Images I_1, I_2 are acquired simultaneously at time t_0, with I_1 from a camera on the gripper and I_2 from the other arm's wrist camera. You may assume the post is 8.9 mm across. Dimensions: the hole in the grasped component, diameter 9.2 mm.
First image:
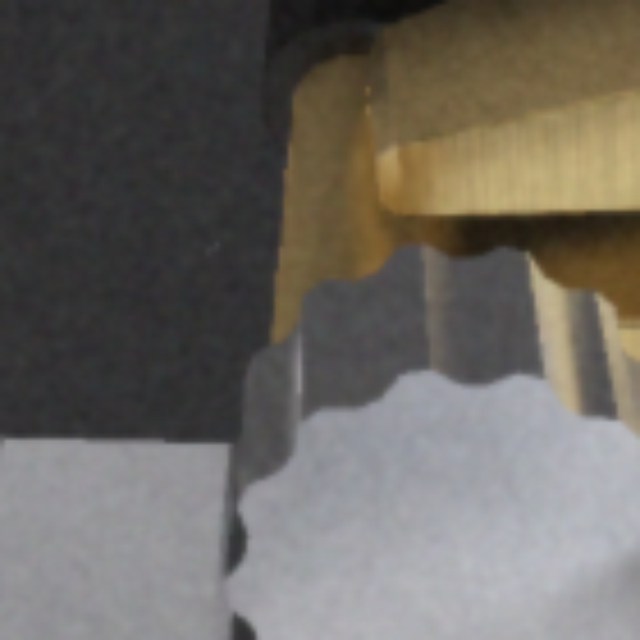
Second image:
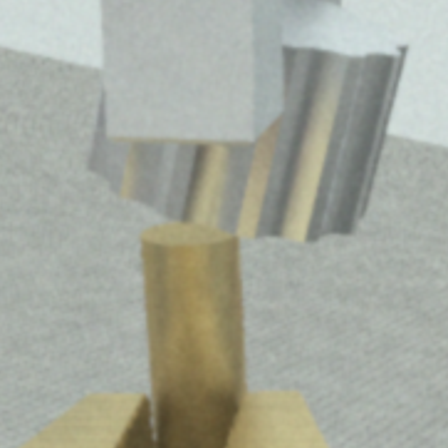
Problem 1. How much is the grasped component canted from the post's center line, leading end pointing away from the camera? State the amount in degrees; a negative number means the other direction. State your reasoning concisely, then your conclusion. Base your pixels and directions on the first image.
Leading end at [449, 439]
10 mm back along its center line: [456, 527]
If it were straight, that would be at [446, 567]
The difference has a component of 35.4 px toward the camera
At about 13.29 px/mm, that's 35.4 / 13.29 = 2.7 mm
Its back end leans asin(2.7 / 10) = 16° that way, so its leading end points away from the camera
Final answer: 16
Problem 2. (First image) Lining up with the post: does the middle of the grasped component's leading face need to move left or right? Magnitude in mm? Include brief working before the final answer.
Leading end at [449, 439], post at [340, 431]
Gap along the axis ≈ 5.8 mm
Pushed straight on, it lands at [451, 370]
Its miss has a component of 108.3 px right
Scale that way ≈ 17.34 px/mm
Offset = 108.3 / 17.34 = 6.2 mm
Final answer: Left, 6.2 mm
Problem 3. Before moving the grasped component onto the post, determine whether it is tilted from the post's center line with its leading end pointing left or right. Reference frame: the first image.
Left
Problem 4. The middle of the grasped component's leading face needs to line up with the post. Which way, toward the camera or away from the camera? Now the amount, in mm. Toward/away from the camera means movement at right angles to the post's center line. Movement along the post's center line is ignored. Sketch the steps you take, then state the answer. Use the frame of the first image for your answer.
The first image: leading end at [449, 439], post at [340, 431]
The second image: leading end at [227, 186], post at [190, 232]
Let g be the gap along the axis, d the offset away from the first image's camera, and s the offset to the right in the first image
s ≈ 6.2 mm
In the first image it looks 0.0 mm out along the axis: 0.68 g + 0.73 d - 0.02 s = 0.0
In the second image it looks 3.8 mm out along the axis: 0.97 g + 0.06 d - 0.24 s = 3.8
Solving: g = 5.8 mm, d = -5.2 mm
Final answer: Away, 5.2 mm
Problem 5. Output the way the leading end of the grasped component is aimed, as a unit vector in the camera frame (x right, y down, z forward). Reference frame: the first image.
[-0.04, -0.52, 0.85]
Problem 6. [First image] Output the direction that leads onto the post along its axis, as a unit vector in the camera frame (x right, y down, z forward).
[0.01, -0.73, 0.69]
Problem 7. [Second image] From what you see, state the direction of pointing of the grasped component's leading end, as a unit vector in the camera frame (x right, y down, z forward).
[-0.25, 0.90, 0.34]
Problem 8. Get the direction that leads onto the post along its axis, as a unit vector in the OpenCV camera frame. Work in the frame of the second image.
[0.01, 0.96, 0.30]
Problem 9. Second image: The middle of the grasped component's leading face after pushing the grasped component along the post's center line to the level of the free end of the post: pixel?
[230, 251]
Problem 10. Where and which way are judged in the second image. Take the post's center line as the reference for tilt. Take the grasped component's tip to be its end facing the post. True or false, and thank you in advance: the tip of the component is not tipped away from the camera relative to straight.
False
